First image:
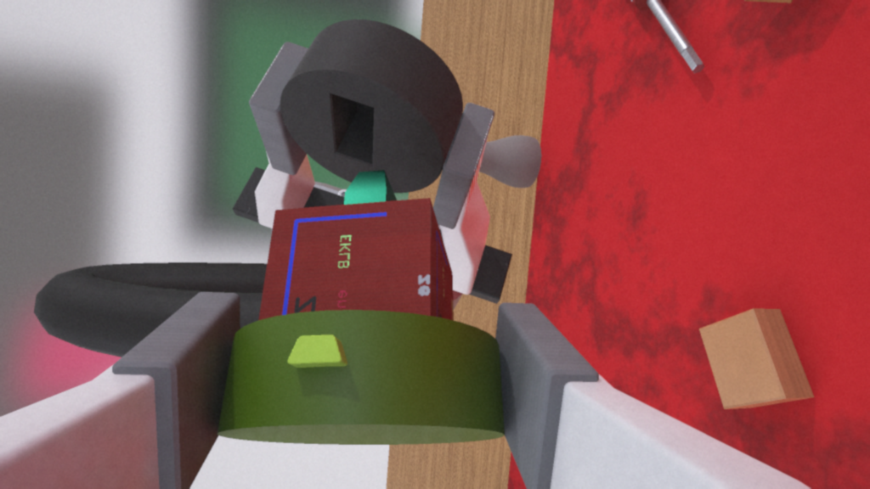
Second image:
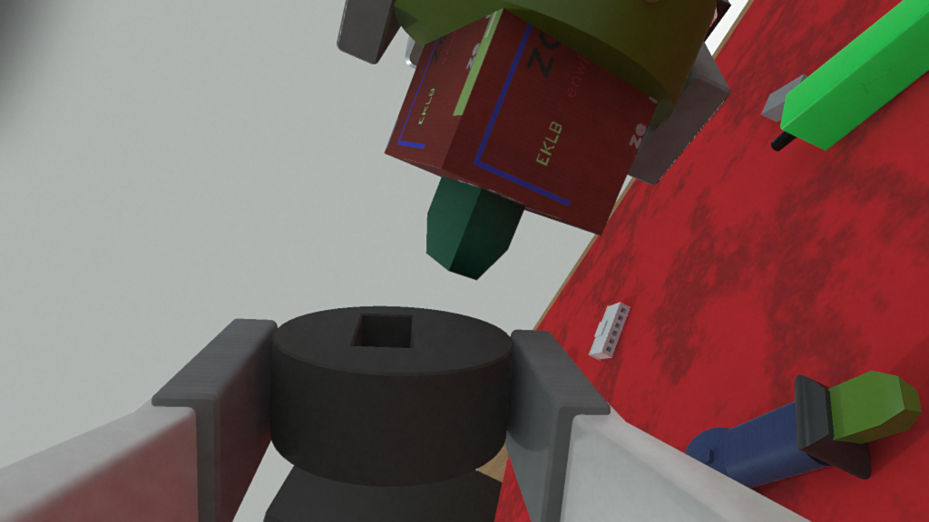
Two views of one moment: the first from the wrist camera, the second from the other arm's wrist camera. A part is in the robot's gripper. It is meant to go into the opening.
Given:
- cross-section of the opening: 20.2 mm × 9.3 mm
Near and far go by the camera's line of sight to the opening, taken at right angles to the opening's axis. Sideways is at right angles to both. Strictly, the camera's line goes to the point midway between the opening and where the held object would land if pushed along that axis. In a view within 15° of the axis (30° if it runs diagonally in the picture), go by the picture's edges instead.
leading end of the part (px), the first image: (379, 186)
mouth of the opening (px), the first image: (353, 132)
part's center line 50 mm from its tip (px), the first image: (366, 437)
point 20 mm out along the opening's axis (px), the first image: (317, 204)
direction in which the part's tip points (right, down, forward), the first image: [-0.01, -0.91, 0.42]
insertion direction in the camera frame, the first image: [0.29, -0.84, 0.45]
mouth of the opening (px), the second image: (385, 328)
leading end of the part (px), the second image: (450, 266)
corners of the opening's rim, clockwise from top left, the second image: (363, 313), (412, 315), (414, 347), (352, 345)
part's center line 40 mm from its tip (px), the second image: (539, 40)
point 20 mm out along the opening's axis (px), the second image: (391, 212)
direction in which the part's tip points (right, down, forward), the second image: [-0.37, 0.92, 0.10]
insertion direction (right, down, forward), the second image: [-0.07, 0.99, 0.13]
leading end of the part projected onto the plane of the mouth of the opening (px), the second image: (445, 330)
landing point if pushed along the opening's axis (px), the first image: (396, 146)

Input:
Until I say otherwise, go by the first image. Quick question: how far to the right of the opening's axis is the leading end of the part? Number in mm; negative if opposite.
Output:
10

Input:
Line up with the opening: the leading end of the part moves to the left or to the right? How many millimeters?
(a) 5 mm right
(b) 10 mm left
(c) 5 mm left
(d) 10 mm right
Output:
b

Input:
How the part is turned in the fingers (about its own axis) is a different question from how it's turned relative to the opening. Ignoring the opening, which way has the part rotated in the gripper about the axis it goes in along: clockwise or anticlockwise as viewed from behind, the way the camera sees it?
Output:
anticlockwise

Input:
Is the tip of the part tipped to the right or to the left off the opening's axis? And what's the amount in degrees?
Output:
left, 17°

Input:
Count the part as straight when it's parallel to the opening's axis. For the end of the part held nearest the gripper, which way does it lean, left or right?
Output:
right

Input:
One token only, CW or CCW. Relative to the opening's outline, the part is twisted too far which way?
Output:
CCW

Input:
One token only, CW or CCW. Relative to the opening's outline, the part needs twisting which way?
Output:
CW
